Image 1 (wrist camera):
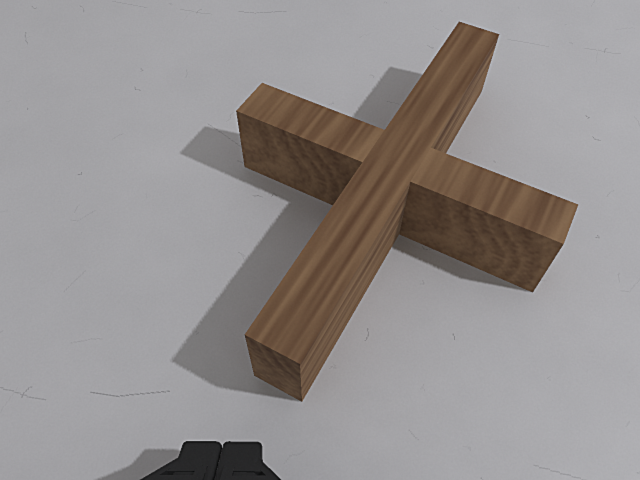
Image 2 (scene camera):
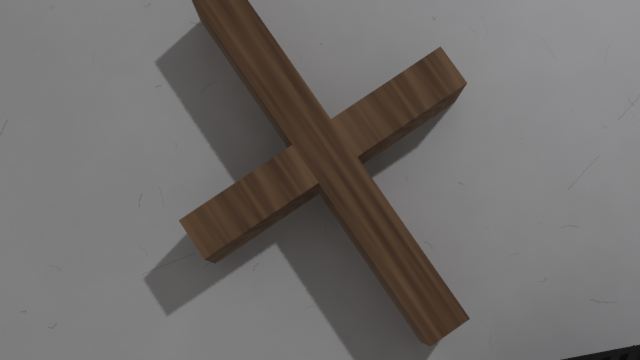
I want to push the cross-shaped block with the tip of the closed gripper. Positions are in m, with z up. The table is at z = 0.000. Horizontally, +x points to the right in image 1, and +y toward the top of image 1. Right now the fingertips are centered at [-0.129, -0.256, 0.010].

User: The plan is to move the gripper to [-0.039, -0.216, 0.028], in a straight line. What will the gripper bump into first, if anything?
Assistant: Nothing
